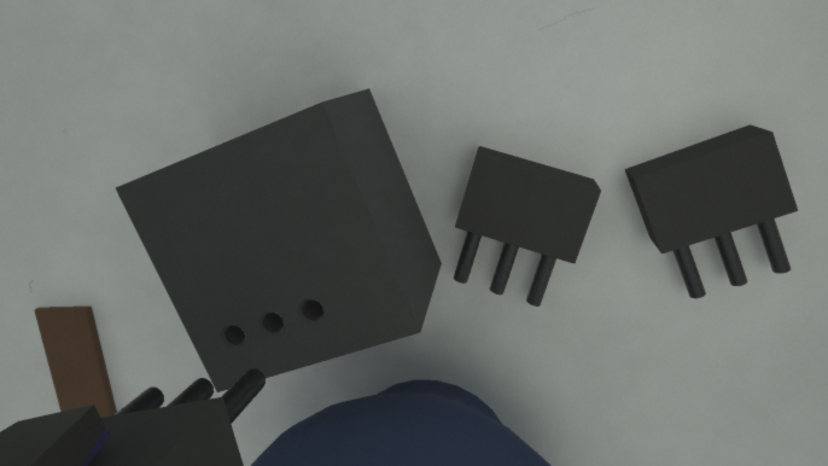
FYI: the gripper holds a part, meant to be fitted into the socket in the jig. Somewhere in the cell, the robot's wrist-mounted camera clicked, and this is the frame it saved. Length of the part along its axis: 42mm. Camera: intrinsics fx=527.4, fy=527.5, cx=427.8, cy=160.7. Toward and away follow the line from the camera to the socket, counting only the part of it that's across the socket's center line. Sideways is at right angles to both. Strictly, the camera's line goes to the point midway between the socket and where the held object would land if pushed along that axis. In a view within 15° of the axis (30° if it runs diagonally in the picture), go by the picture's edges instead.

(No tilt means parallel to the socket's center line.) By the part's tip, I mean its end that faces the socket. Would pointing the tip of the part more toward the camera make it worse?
No
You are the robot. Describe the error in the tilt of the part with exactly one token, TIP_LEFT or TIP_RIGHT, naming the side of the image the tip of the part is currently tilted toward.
TIP_RIGHT
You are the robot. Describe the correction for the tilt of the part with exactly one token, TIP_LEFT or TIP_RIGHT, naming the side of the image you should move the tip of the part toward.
TIP_LEFT
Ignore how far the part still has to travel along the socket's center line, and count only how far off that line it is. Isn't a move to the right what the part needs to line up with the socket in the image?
Yes
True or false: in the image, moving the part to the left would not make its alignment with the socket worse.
False
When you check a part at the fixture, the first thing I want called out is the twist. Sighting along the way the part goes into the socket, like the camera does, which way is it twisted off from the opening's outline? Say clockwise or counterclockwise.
clockwise
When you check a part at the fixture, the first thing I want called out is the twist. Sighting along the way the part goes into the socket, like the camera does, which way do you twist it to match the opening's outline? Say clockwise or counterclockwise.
counterclockwise
